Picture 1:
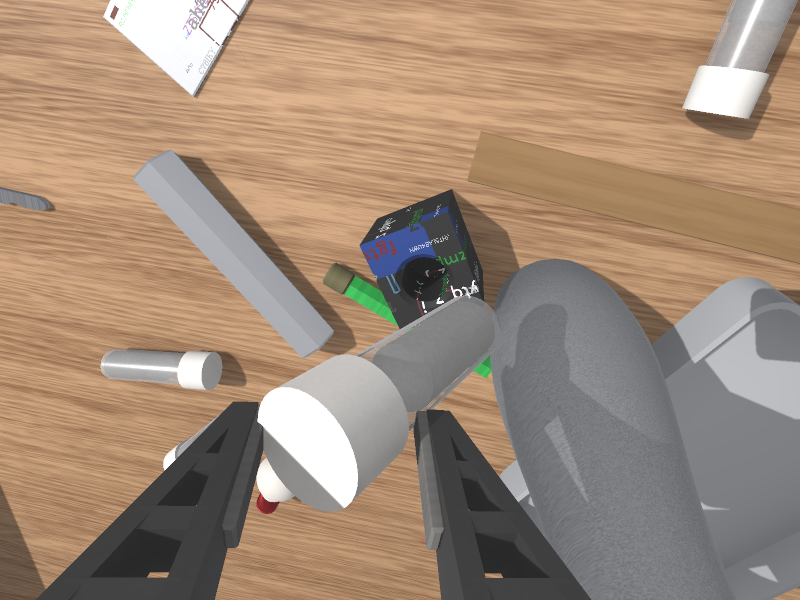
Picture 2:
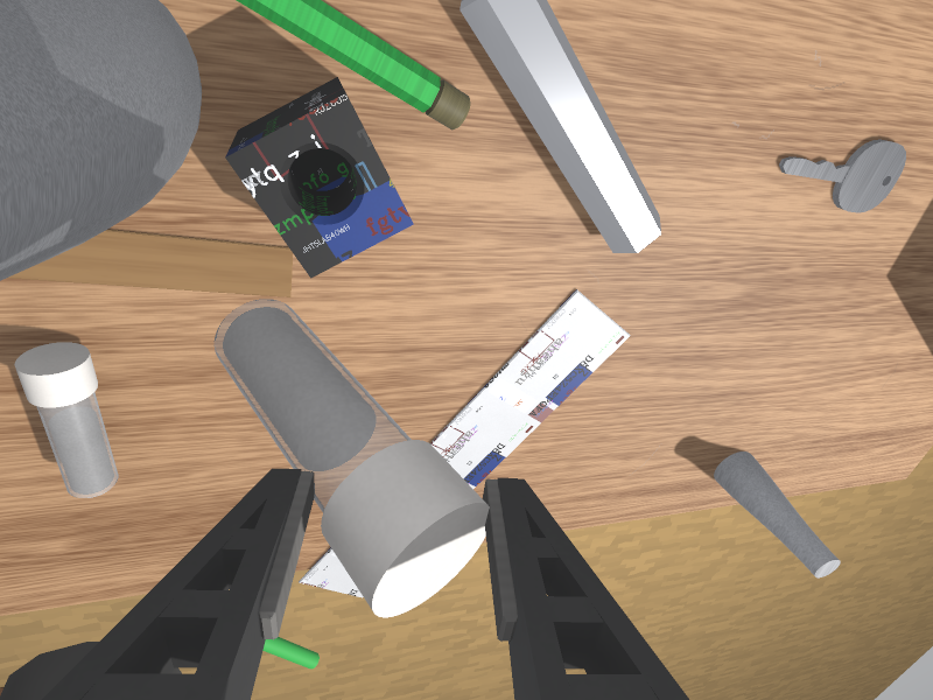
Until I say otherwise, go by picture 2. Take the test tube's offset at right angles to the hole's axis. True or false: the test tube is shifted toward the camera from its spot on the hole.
False
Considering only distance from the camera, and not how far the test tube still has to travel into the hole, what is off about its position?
It is too far from the camera
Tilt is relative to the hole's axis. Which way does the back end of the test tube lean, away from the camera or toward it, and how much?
Away from the camera, 3 degrees.
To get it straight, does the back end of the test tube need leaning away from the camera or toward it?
Toward the camera
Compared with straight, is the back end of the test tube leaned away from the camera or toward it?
Away from the camera
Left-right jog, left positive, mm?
-12.8 mm
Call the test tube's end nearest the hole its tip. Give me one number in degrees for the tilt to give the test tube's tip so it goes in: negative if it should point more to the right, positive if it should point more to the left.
-26°
